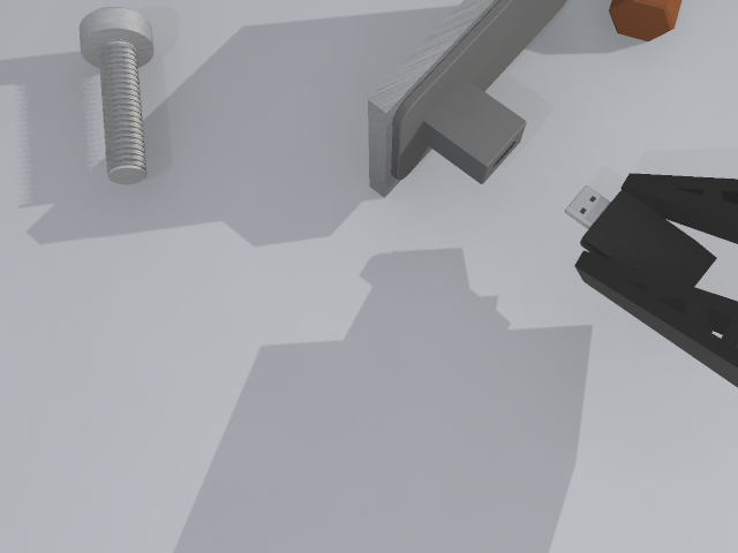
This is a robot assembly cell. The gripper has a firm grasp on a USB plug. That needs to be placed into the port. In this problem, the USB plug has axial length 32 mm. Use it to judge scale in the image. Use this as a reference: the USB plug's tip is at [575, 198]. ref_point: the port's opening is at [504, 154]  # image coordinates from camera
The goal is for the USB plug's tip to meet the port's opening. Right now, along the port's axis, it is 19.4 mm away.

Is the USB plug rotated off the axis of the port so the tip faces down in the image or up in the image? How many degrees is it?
0°
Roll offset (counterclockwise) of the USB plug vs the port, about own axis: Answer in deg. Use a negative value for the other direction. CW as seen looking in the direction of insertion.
+6
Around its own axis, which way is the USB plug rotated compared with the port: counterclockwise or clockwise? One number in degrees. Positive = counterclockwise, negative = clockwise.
+6
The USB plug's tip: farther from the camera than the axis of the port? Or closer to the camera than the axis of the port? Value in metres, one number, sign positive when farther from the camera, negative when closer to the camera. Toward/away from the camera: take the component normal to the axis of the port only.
+0.0004
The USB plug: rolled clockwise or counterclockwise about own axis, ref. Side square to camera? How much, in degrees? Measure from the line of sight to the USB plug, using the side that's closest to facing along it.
Clockwise, 22°
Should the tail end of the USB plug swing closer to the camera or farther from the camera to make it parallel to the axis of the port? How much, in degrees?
0°
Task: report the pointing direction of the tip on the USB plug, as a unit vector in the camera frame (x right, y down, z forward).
[-0.76, -0.61, 0.23]
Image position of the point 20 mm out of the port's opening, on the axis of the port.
[574, 203]
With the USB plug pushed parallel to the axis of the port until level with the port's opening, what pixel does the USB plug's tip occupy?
[507, 150]
